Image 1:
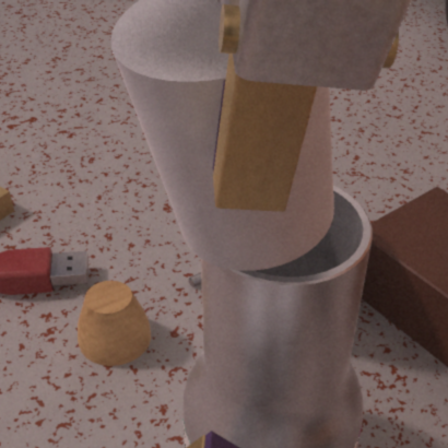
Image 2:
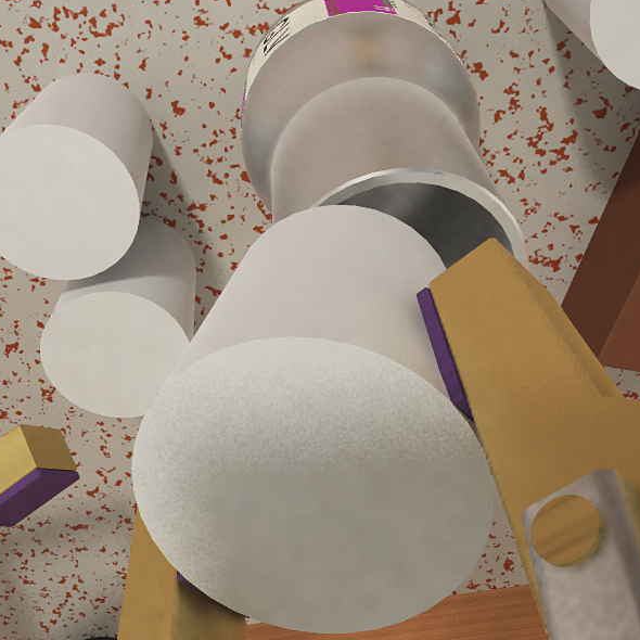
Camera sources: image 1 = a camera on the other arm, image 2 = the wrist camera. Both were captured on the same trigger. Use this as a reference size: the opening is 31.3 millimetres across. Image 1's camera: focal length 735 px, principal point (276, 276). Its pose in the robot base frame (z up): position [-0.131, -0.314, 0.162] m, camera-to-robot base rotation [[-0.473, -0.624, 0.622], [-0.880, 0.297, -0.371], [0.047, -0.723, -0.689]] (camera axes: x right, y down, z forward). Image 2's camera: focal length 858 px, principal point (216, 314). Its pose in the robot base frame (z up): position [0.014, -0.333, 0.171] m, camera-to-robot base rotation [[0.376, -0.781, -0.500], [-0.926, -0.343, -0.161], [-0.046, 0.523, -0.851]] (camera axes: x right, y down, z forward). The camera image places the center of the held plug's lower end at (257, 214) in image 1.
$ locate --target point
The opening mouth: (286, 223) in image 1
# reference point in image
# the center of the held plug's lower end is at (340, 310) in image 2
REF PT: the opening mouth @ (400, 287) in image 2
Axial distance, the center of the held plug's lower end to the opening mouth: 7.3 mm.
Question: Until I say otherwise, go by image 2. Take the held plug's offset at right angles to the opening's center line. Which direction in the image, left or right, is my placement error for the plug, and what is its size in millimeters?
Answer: Left, 8 mm
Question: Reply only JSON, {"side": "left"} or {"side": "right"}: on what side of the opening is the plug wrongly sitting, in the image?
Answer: {"side": "left"}
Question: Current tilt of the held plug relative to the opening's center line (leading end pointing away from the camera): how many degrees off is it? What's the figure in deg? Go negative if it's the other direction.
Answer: 7.8
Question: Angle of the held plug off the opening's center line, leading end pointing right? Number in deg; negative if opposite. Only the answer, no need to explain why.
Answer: 7.6
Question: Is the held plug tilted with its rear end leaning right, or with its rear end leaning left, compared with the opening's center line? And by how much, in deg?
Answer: Left, 7.6°
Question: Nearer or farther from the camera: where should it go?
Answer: farther
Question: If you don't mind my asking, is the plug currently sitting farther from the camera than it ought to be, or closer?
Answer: closer
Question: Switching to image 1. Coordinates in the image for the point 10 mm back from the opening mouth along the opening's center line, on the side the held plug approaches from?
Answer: (289, 183)
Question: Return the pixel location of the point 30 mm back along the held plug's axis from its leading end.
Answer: (229, 76)
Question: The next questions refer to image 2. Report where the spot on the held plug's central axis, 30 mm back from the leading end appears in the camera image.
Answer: (316, 437)
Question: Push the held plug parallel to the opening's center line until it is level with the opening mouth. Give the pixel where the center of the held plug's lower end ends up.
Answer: (336, 283)
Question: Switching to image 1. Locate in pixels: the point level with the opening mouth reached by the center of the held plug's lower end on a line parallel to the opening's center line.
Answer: (256, 243)
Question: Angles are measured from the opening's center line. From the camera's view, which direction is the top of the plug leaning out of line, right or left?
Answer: Left
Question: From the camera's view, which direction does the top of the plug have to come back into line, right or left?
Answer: Right
